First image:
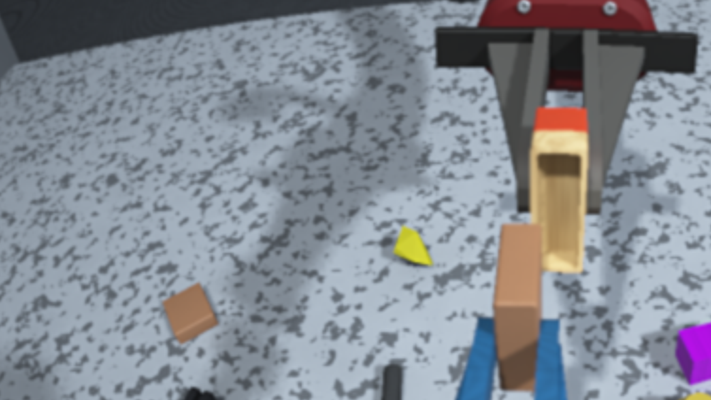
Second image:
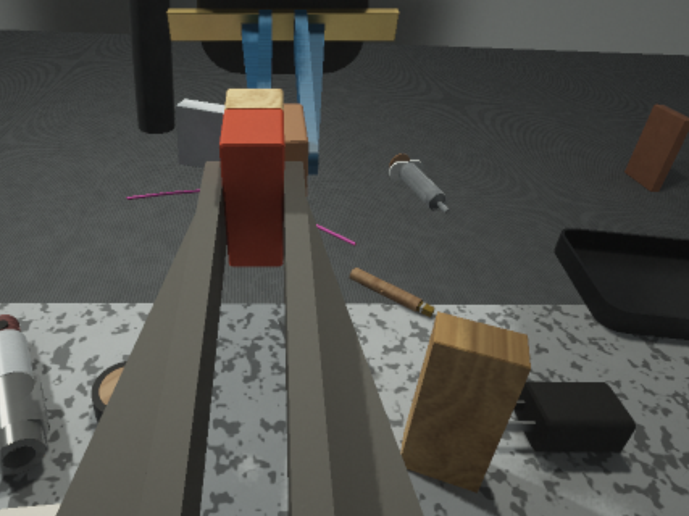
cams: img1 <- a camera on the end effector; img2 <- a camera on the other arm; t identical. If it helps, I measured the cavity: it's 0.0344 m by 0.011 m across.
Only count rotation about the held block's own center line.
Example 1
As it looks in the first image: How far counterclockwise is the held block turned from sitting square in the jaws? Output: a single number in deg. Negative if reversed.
0
